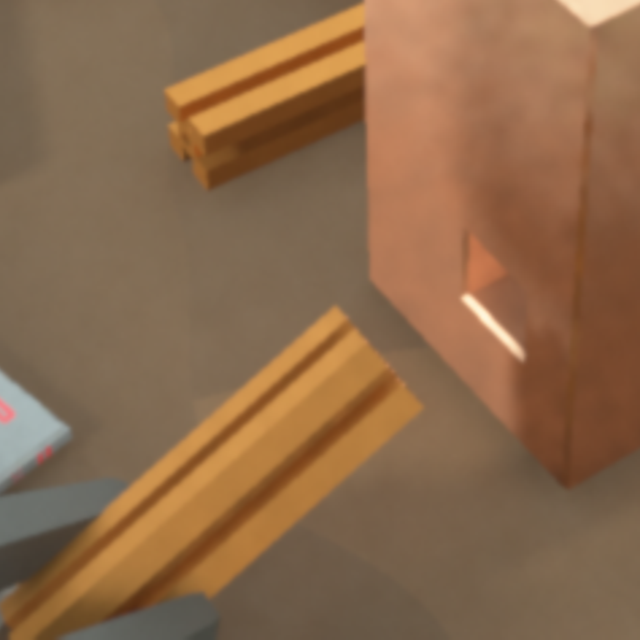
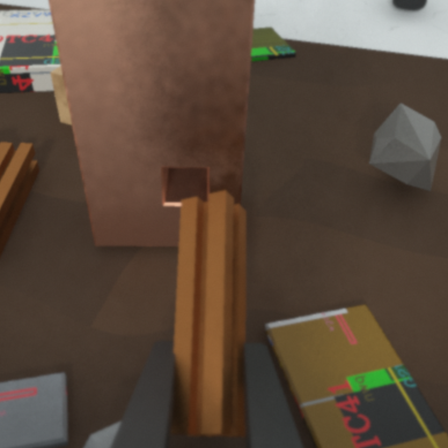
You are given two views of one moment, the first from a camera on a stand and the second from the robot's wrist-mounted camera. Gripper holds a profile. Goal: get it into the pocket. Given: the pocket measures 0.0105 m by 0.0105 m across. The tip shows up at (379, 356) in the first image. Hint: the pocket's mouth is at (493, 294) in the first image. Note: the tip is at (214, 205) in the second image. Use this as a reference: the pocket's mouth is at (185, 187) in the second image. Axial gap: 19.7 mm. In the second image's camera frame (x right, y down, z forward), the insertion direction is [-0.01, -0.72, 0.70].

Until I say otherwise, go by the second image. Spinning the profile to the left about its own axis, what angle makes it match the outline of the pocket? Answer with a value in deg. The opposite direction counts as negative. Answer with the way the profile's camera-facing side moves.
-27
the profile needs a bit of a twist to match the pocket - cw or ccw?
cw
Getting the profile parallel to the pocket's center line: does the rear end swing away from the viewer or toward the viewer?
toward
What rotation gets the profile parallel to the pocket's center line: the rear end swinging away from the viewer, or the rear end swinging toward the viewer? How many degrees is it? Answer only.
toward, 25 degrees
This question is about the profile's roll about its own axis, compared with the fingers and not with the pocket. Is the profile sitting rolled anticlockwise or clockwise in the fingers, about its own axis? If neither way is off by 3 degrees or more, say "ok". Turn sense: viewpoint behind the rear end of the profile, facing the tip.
anticlockwise
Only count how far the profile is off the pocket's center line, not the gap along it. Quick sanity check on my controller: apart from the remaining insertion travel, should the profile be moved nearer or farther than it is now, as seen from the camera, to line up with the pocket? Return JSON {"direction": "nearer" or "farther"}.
{"direction": "farther"}
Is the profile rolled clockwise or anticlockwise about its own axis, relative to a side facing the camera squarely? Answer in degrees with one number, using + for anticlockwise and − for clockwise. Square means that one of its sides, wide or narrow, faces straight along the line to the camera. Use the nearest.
27
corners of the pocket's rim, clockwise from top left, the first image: (465, 232), (523, 291), (521, 356), (464, 296)
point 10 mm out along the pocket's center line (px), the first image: (419, 334)
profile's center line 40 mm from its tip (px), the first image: (81, 620)
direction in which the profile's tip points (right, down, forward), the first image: [0.75, -0.66, 0.07]
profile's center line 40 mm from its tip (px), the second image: (209, 402)
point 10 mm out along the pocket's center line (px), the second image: (184, 212)
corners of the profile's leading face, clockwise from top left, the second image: (181, 199), (225, 190), (246, 211), (204, 219)
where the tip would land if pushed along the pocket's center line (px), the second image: (213, 153)
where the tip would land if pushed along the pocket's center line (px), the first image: (533, 273)
